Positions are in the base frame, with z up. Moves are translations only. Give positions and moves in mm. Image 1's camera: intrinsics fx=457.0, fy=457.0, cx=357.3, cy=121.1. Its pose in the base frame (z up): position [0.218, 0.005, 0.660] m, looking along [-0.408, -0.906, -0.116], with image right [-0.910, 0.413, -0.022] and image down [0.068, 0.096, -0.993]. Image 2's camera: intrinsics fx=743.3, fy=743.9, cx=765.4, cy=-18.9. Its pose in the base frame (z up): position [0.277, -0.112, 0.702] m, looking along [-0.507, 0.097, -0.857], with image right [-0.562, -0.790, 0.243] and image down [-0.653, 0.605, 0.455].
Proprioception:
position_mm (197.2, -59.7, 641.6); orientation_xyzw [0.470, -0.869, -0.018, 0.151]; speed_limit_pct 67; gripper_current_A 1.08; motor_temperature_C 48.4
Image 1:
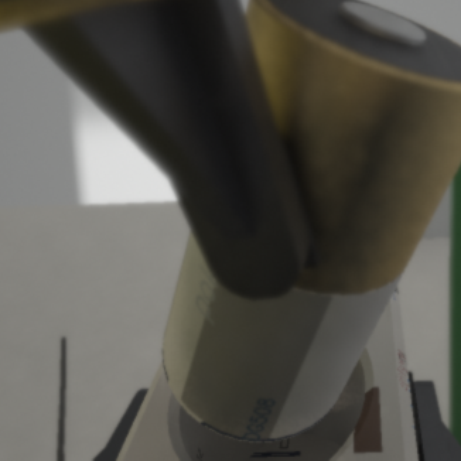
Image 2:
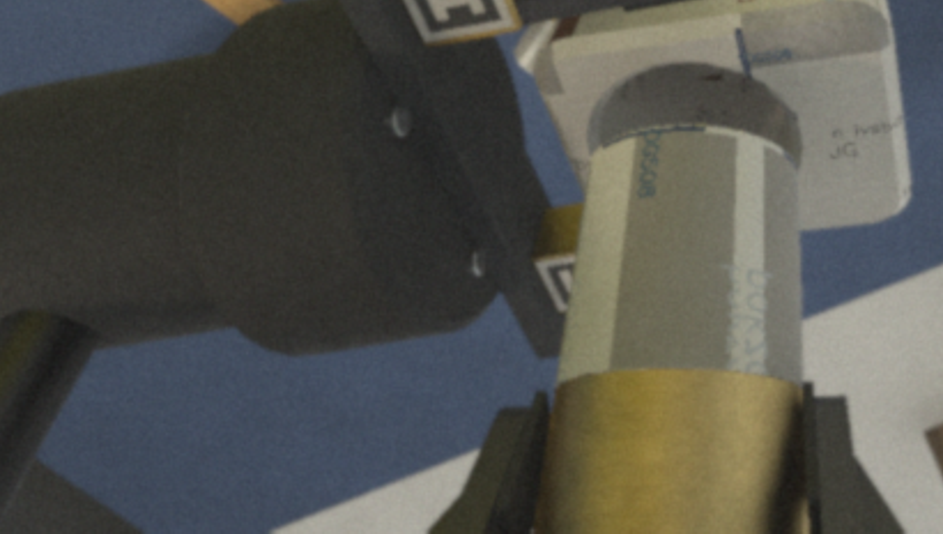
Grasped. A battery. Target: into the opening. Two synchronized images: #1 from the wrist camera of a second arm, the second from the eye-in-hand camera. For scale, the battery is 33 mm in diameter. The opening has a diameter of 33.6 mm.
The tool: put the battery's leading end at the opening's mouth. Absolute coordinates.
(195.0, -59.6, 633.9)
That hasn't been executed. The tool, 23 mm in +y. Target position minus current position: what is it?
(0.0, 23.0, 0.0)
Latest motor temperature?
48.4 C
